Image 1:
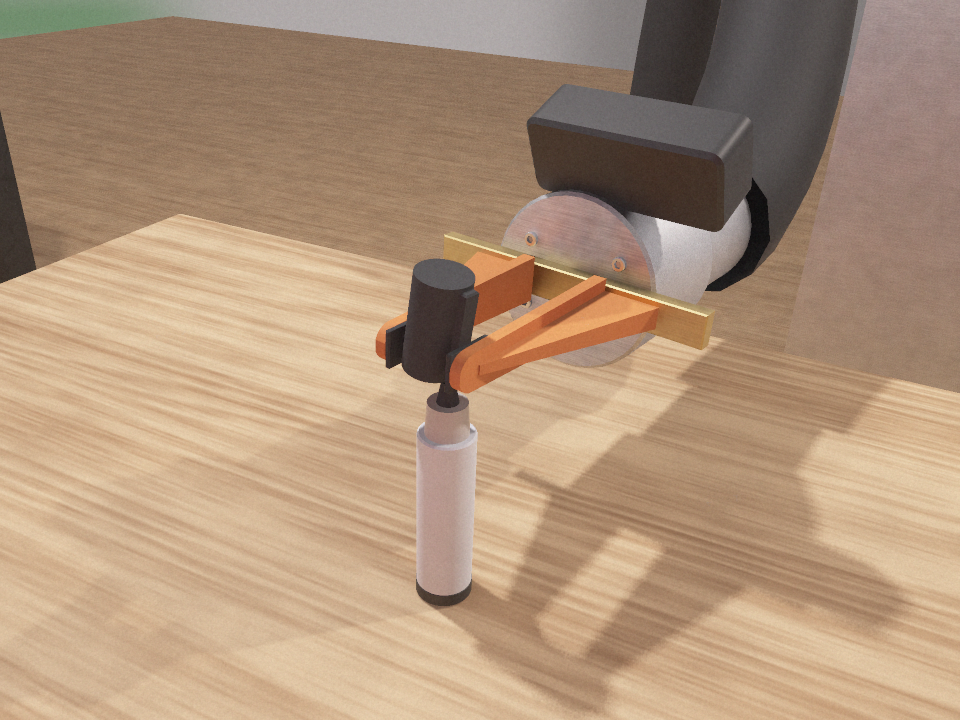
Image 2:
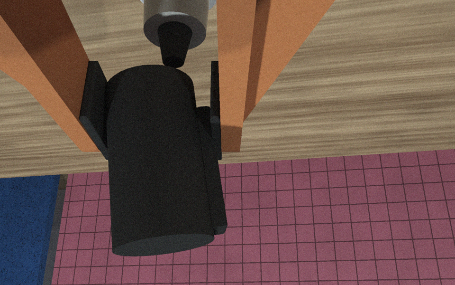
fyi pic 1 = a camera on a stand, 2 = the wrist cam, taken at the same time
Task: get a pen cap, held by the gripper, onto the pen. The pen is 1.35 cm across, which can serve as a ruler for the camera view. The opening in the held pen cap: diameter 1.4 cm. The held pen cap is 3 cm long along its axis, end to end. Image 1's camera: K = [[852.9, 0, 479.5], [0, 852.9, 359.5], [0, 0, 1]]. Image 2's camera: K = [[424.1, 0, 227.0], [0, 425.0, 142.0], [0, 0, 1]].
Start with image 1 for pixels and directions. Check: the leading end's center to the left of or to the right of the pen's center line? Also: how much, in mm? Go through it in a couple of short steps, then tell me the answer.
Leading end at (430, 366), pen at (448, 381)
Gap along the axis ≈ 4.2 mm
Pushed straight on, it lands at (430, 379)
Its miss has a component of 18.0 px left
Scale that way ≈ 3.53 px/mm
Offset = 18.0 / 3.53 = 5.1 mm
Answer: Left, 5.1 mm
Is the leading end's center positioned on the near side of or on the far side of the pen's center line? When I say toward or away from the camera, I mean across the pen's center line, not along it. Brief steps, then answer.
Image 1: leading end at (430, 366), pen at (448, 381)
Image 2: leading end at (150, 88), pen at (173, 62)
Let g be the gap along the axis, d the offset away from image 1's camera, and s the offset to the right in image 1
s ≈ -5.1 mm
In image 1 it looks 4.0 mm out along the axis: 0.86 g + 0.5 d + 0.01 s = 4.0
In image 2 it looks 5.2 mm out along the axis: 0.84 g - 0.37 d - 0.4 s = 5.2
Solving: g = 4.2 mm, d = 0.9 mm
Answer: Far side
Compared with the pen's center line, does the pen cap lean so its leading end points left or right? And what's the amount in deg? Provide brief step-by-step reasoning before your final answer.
Leading end at (430, 366)
20 mm back along its center line: (439, 305)
If it were straight, that would be at (431, 301)
The difference has a component of 8.6 px right
At about 3.71 px/mm, that's 8.6 / 3.71 = 2.3 mm
Its rear end leans asin(2.3 / 20) = 7° that way, so its leading end points left
Answer: Left, 7°
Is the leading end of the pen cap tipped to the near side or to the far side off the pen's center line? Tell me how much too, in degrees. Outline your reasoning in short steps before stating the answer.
If it were straight, the pen cap would be seen about 61° from end-on
It's seen about 56° from end-on
Its rear end leans 61 - 56 = 5° to the near side, so its leading end points to the far side
Answer: Far side, 5°
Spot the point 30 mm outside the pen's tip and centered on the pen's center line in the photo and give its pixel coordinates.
(450, 283)
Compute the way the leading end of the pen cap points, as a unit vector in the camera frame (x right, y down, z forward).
[-0.15, 0.82, 0.55]
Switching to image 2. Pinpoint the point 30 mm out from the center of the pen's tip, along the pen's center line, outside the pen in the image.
(164, 220)
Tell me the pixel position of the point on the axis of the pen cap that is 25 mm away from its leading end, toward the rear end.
(161, 217)
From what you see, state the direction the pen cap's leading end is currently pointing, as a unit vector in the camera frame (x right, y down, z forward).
[-0.15, -0.91, 0.38]
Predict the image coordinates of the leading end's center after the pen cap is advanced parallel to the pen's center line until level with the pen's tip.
(151, 69)
